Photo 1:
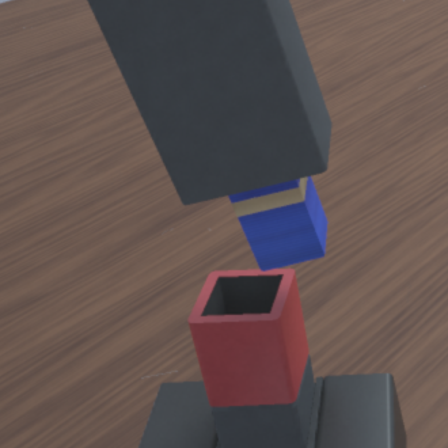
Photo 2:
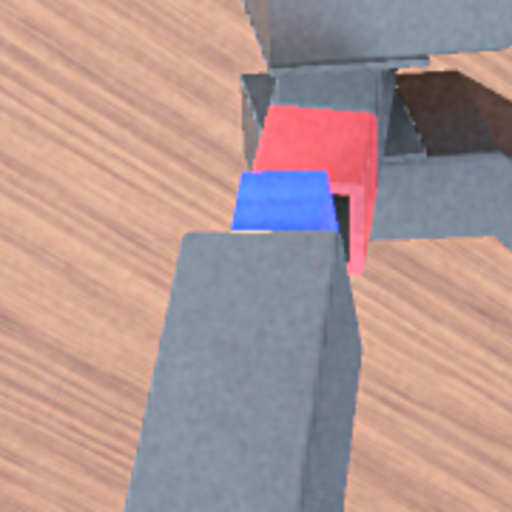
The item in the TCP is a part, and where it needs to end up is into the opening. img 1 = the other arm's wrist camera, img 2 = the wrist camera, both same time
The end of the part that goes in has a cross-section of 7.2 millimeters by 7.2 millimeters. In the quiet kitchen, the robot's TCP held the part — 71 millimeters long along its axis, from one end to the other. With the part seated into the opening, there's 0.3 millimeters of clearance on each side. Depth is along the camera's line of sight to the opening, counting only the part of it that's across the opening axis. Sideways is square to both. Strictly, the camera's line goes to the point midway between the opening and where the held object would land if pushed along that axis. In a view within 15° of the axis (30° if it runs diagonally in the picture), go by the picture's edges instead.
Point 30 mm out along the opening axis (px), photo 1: [191, 53]
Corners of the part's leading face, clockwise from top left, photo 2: [242, 170], [327, 169], [338, 228], [256, 229]
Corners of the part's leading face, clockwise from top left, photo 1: [268, 238], [328, 224], [325, 257], [261, 272]
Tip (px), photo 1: [296, 247]
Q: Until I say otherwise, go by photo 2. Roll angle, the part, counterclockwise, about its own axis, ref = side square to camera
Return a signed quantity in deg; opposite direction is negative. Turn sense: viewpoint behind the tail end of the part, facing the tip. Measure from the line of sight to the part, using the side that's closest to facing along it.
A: 15
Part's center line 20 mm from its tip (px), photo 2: [263, 370]
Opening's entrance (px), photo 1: [243, 294]
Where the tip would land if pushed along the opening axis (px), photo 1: [303, 289]
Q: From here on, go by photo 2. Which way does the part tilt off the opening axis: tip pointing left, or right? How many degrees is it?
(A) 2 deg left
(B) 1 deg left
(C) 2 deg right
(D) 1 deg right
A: A
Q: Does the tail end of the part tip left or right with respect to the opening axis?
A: Right
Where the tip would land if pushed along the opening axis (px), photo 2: [299, 164]
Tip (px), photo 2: [291, 200]
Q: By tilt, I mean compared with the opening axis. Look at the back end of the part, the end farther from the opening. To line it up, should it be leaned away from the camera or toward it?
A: Toward it
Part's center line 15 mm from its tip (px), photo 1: [250, 133]
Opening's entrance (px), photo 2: [307, 226]
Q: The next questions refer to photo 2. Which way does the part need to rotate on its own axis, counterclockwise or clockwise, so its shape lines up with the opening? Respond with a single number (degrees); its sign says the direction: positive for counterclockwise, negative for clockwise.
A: -6
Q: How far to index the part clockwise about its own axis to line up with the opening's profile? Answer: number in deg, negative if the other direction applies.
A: 6
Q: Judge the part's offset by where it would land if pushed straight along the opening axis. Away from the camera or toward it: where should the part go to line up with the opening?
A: Away from it
